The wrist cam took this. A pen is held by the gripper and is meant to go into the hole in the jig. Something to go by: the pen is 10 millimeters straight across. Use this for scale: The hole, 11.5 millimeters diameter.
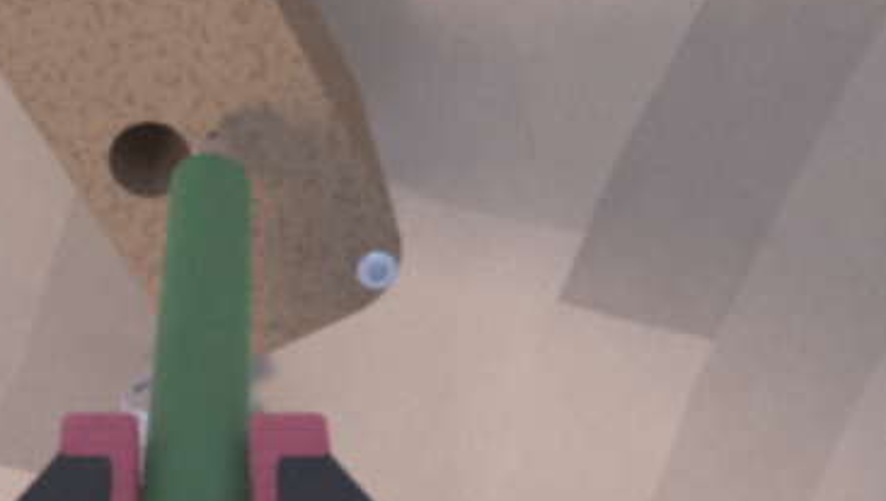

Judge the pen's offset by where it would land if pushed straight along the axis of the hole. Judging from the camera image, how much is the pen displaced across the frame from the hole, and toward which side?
8 mm toward the right
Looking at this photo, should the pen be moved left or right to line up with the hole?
It should be moved left.
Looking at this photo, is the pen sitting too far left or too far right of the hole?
It's sitting too far right.
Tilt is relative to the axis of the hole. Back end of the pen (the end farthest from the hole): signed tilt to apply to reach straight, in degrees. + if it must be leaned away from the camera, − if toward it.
-4°
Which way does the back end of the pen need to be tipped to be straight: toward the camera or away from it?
The back end needs to be tipped toward the camera.
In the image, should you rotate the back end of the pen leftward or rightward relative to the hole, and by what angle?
Rightward, 2°
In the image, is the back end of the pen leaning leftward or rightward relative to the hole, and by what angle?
Leftward, 2°
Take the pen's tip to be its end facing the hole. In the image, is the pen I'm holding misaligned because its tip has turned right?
Yes
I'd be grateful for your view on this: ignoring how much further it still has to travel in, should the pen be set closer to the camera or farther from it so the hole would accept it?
farther
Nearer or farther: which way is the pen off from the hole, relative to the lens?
Nearer
